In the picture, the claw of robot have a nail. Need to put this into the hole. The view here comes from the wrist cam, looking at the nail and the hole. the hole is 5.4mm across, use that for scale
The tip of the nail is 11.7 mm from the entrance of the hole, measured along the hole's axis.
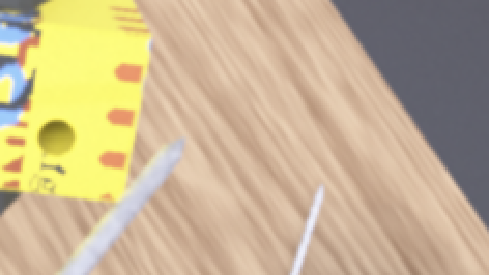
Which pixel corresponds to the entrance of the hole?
(56, 137)
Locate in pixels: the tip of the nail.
(184, 137)
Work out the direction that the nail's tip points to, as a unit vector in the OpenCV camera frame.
[0.51, -0.56, 0.65]
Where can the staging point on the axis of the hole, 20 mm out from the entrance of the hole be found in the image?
(65, 189)
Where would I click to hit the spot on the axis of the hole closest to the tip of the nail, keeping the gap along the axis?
(61, 166)
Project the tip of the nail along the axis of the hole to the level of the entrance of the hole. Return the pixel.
(171, 110)
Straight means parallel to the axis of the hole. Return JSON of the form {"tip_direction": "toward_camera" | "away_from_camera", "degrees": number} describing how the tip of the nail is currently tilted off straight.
{"tip_direction": "toward_camera", "degrees": 3.5}
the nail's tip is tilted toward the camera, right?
yes
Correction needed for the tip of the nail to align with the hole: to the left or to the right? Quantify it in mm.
16 mm left
